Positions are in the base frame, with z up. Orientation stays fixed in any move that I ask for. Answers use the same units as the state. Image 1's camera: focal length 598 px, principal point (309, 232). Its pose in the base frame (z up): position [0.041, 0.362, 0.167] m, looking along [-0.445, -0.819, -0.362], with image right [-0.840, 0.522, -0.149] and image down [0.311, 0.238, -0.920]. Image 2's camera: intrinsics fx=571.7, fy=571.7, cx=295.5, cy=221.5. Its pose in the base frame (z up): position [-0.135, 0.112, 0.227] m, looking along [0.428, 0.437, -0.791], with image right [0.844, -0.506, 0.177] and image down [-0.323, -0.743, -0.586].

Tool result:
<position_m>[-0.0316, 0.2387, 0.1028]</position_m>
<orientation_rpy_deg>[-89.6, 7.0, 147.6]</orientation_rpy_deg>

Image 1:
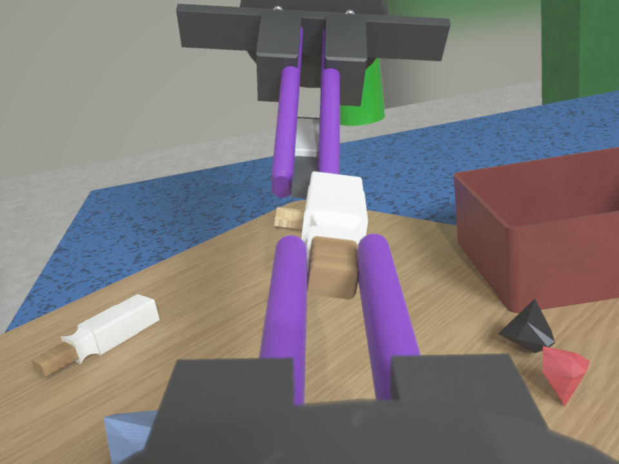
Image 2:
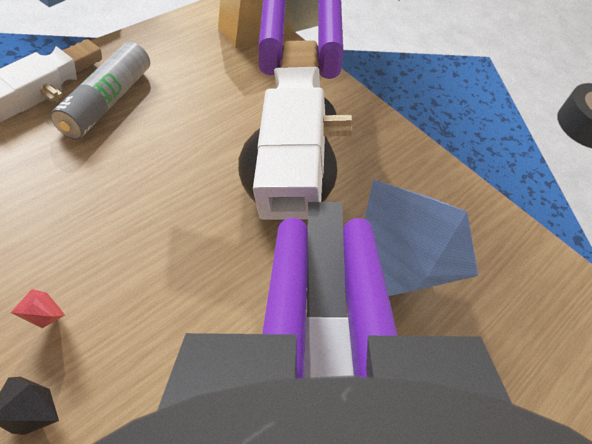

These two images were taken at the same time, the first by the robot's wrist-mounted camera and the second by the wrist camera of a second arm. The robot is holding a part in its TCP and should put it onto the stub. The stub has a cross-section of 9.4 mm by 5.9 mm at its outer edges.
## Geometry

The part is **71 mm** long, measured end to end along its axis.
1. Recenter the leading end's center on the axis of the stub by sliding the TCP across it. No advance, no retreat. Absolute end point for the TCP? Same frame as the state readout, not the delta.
[-0.0228, 0.2331, 0.1050]
